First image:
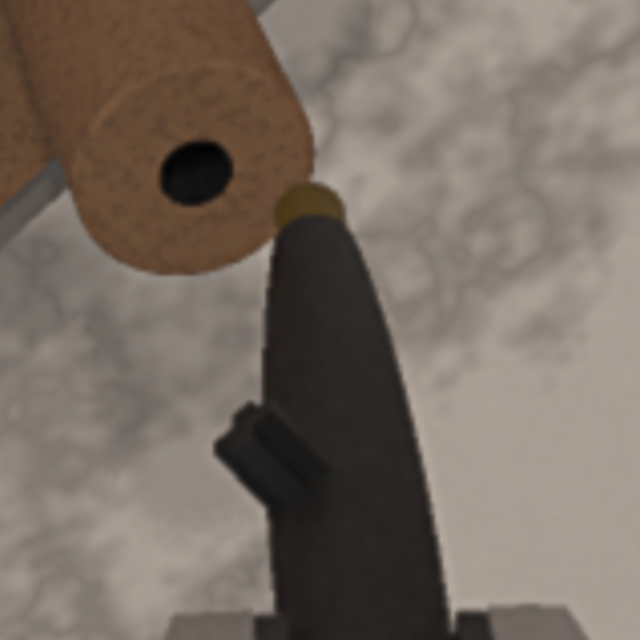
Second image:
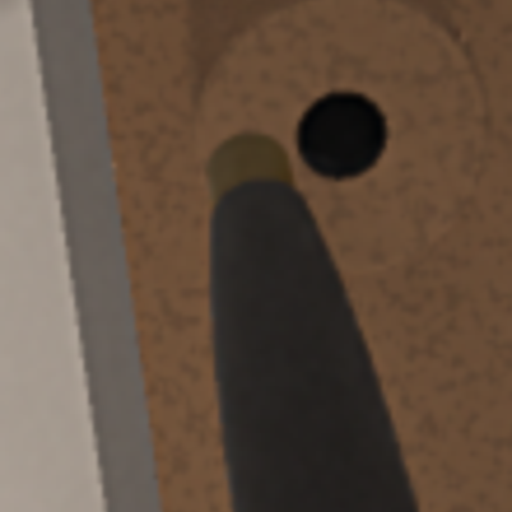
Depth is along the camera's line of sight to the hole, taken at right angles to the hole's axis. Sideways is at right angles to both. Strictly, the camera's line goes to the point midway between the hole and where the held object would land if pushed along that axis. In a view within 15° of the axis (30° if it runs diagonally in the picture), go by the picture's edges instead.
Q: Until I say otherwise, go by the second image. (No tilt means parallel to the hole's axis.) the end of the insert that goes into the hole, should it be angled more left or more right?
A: right
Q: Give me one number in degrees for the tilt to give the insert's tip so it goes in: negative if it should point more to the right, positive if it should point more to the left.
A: -5°
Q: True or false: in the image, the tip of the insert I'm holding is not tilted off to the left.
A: False
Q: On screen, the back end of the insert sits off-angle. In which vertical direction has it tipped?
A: Down
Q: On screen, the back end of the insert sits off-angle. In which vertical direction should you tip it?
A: Up
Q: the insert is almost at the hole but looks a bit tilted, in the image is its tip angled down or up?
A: its tip is angled up.
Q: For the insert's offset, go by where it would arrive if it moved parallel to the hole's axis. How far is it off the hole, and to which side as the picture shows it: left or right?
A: 6 mm to the left
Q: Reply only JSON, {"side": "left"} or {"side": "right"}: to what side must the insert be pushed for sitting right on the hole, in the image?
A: {"side": "right"}
